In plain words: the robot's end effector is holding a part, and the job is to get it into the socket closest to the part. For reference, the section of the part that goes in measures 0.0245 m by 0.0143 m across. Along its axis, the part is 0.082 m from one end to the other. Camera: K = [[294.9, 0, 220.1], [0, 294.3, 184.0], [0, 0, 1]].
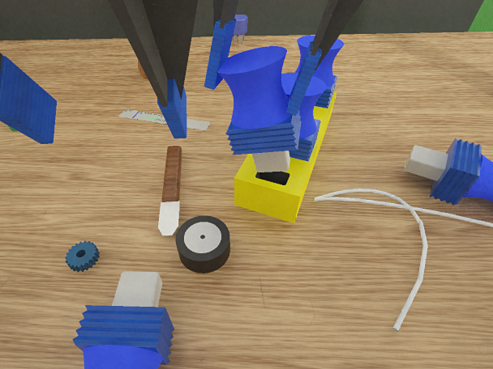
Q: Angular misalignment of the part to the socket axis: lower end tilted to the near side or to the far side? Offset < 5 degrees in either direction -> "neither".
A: neither
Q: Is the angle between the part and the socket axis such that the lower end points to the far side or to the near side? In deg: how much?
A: 2 degrees to the near side
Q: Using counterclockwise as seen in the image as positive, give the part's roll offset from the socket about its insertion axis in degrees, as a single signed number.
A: 10
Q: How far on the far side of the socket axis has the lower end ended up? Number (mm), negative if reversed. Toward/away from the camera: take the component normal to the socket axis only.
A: -0.1
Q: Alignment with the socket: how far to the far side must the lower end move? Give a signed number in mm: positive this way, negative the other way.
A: 0.1
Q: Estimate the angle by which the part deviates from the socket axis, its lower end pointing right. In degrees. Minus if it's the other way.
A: 15
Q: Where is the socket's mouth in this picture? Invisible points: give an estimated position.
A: [272, 175]
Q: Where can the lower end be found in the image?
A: [273, 165]
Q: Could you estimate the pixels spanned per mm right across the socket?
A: 1.3
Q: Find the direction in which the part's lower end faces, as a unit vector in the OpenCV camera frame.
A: [0.28, 0.73, 0.62]
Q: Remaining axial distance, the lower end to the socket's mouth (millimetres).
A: 10.2 mm
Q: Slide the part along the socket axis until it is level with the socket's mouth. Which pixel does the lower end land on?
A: [272, 175]
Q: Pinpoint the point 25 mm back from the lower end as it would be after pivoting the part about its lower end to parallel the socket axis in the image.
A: [276, 139]
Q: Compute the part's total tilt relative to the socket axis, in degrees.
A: 15
